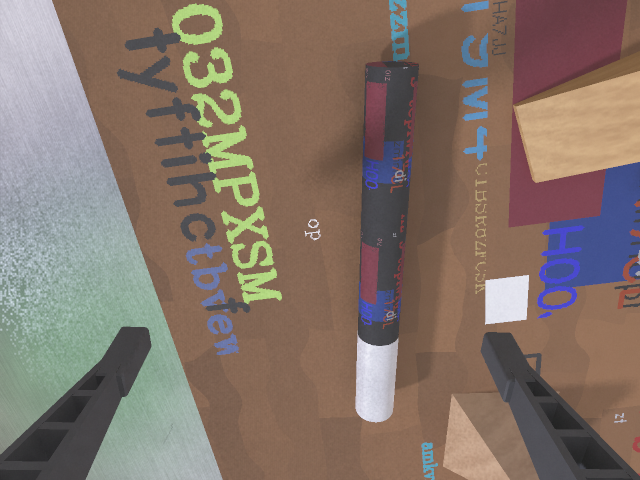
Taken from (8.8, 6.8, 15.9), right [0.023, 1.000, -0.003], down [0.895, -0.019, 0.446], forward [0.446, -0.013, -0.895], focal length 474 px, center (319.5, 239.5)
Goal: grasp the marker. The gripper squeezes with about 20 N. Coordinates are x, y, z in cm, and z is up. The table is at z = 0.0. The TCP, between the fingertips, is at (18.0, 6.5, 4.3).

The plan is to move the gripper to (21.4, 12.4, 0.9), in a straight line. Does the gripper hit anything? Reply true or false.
false

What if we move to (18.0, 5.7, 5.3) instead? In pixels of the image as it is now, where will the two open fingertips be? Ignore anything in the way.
(112, 359) and (465, 364)

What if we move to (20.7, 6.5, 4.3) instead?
(165, 402) and (471, 407)

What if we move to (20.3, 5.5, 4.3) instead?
(135, 395) and (444, 399)
